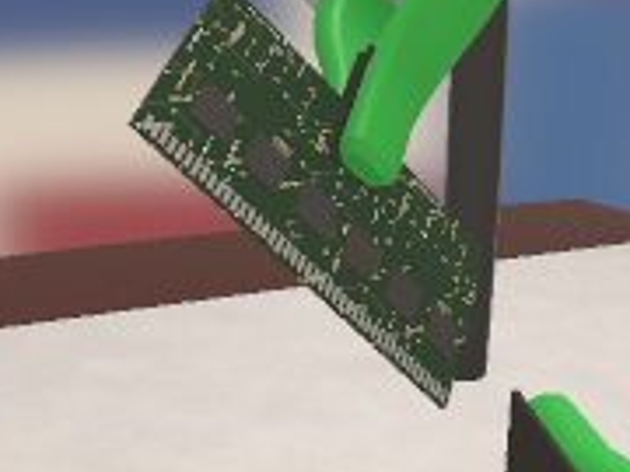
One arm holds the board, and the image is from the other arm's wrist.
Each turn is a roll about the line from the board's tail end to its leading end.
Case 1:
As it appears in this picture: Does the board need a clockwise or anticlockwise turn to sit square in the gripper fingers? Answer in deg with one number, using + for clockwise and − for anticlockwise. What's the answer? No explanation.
-3
